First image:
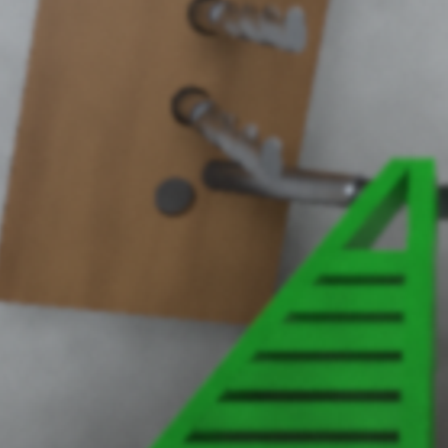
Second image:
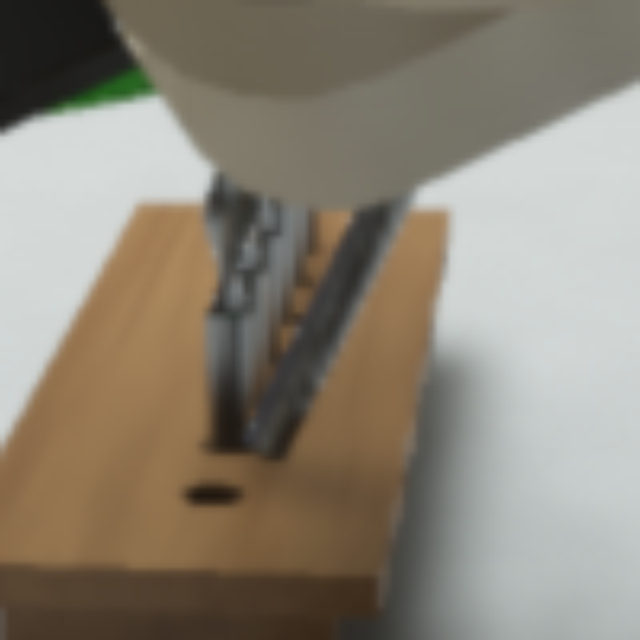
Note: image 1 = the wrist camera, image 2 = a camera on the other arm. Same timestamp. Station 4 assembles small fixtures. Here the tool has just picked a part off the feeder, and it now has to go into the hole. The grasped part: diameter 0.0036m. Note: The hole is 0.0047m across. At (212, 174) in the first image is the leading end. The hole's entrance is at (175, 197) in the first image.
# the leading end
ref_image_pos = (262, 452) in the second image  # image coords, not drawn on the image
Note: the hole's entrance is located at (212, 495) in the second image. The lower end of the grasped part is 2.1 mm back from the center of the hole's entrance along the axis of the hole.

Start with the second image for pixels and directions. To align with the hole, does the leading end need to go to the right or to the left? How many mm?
left, 4 mm
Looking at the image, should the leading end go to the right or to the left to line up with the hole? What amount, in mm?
left, 4 mm
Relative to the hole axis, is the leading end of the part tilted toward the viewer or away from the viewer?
toward
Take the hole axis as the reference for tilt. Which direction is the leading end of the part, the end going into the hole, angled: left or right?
left
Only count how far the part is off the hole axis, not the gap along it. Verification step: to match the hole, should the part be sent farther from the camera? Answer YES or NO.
NO
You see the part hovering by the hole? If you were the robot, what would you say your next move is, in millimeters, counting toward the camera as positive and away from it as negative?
+3 mm
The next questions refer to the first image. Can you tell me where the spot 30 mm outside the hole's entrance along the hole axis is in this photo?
(222, 257)
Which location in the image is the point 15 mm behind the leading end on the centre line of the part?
(299, 184)
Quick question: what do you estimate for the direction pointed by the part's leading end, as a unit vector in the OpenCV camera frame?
[-0.77, -0.08, 0.63]
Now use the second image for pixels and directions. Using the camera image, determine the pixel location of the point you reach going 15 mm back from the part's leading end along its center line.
(352, 271)
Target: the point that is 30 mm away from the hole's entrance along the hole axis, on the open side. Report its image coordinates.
(204, 86)
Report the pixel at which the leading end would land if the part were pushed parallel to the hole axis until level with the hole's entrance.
(262, 479)
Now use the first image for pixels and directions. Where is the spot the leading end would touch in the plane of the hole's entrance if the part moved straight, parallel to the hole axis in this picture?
(209, 171)
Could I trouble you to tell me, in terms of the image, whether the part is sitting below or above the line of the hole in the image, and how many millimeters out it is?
Above, 3 mm
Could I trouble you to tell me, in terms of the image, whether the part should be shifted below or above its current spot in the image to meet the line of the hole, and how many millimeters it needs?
Below, 3 mm
